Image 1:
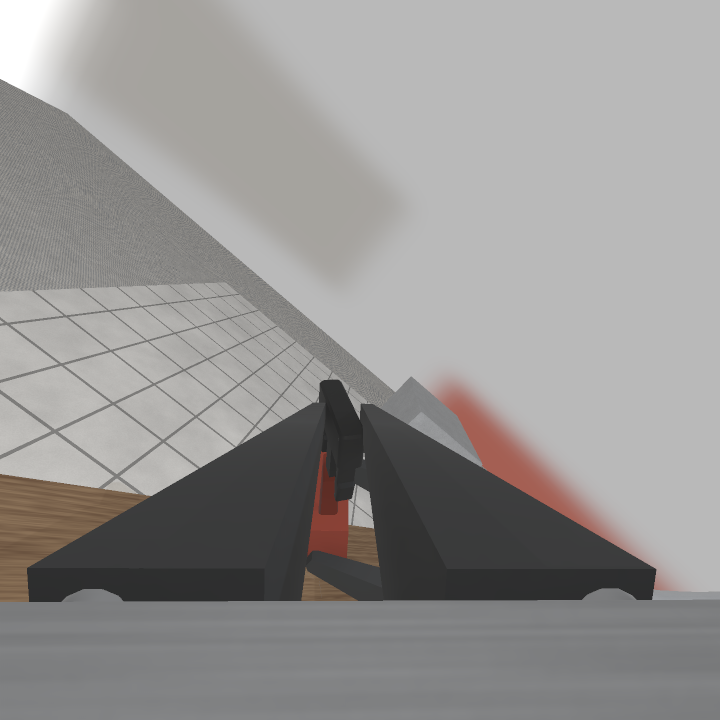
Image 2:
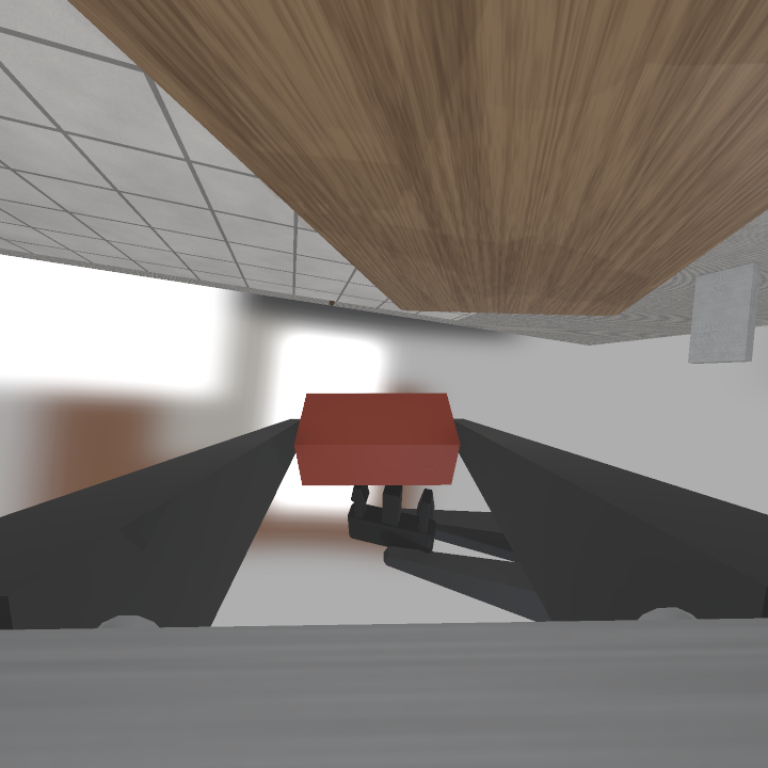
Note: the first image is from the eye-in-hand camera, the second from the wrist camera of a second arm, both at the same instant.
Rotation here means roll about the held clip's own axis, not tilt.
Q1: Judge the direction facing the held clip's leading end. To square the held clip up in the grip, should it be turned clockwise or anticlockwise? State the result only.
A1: anticlockwise

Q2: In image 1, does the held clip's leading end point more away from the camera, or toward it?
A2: away

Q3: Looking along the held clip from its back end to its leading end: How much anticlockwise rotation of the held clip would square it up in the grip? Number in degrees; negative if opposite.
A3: -15

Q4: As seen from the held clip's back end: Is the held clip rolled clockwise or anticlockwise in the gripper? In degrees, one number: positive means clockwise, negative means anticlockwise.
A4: -15
